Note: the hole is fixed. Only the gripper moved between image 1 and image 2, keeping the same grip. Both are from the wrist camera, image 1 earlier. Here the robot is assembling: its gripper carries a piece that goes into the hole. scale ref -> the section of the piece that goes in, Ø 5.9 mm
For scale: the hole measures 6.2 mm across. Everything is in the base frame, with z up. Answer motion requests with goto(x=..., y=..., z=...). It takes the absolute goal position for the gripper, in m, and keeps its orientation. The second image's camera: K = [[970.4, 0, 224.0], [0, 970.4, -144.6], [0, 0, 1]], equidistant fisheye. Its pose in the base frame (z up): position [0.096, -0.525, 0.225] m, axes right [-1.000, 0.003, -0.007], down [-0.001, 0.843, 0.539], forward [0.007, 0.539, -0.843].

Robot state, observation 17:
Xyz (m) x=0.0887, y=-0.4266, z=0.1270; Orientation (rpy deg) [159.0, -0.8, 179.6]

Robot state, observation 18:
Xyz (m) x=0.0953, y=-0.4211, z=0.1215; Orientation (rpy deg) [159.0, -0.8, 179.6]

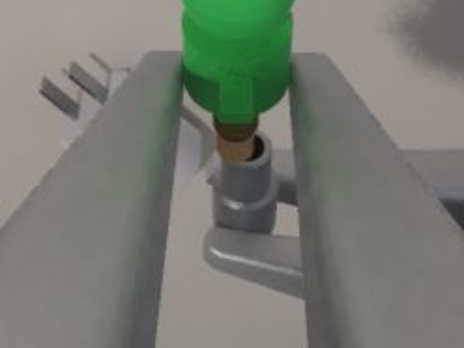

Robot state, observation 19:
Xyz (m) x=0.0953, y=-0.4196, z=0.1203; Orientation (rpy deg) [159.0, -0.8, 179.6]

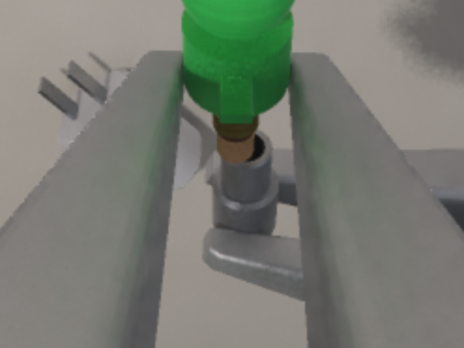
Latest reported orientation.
[159.0, -0.8, 179.6]
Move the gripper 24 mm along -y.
goto(x=0.0953, y=-0.4436, z=0.1203)
